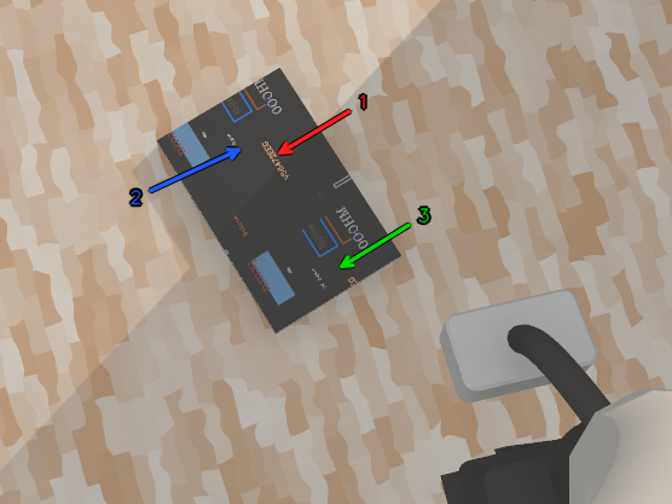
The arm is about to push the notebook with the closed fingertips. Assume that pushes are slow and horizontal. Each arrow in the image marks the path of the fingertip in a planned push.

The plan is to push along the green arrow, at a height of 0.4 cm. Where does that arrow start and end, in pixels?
From (408, 225) to (342, 266)

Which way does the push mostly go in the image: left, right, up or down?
left

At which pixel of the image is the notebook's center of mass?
(277, 199)

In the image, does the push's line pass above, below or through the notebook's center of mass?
Below it

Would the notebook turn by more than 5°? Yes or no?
Yes
